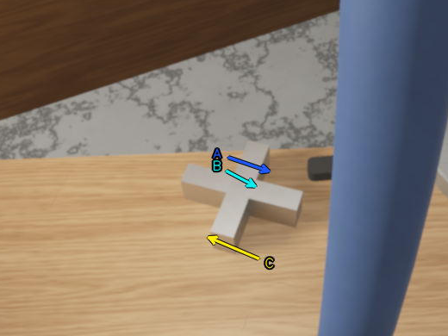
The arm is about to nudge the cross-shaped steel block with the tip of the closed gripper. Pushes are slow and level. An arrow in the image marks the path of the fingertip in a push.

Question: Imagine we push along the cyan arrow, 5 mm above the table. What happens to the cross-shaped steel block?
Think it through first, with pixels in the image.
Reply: The push goes from [226, 171] to [254, 185].
In the image, it goes mostly right.
The center of mass is at [242, 195]. Projected to the push's height, it's at [242, 201].
The push's line passes above the center of mass.
Pushing right, above the center of mass, turns it clockwise.
Answer: It slides, and turns clockwise by about 20° (seen from above).
